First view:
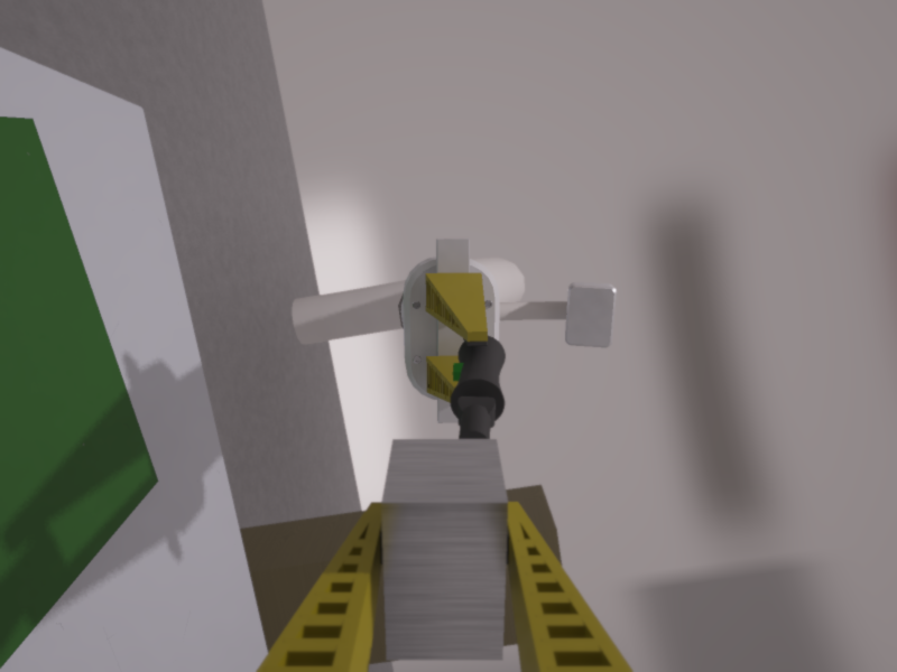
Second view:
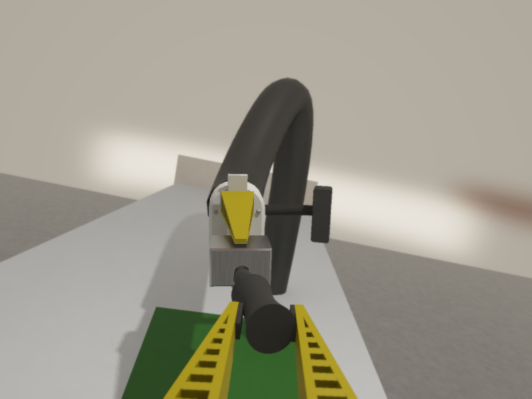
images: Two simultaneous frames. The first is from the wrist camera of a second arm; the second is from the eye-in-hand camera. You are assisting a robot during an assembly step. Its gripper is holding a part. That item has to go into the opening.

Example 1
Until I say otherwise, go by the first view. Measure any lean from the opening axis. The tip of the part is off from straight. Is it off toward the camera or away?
away

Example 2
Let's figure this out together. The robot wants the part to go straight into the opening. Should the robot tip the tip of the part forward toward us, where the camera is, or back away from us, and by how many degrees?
Forward toward us, 7 degrees.

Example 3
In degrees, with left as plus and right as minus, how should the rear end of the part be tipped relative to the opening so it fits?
+6°

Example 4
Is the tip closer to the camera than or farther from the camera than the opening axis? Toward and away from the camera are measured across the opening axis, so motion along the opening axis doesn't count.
Farther

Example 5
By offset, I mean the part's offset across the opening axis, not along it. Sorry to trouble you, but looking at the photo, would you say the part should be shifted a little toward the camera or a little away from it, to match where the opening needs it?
toward
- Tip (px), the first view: (473, 443)
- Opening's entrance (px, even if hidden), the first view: (429, 503)
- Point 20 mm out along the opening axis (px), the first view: (431, 470)
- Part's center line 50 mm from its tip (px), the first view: (479, 379)
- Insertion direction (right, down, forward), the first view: [0.00, 0.30, -0.96]
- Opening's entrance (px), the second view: (242, 273)
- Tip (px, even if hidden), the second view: (242, 277)
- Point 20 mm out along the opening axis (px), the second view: (243, 284)
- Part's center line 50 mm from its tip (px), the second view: (259, 308)
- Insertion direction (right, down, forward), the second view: [-0.10, -0.20, 0.98]
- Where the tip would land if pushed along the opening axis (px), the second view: (240, 254)
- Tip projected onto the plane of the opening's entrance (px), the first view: (480, 508)

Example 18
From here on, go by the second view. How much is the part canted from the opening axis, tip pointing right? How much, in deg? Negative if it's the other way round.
-8

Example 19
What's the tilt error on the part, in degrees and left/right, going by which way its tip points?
8° left

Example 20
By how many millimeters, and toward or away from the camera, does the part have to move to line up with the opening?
15.3 mm away from the camera.

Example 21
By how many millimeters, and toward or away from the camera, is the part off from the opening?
15.3 mm toward the camera.
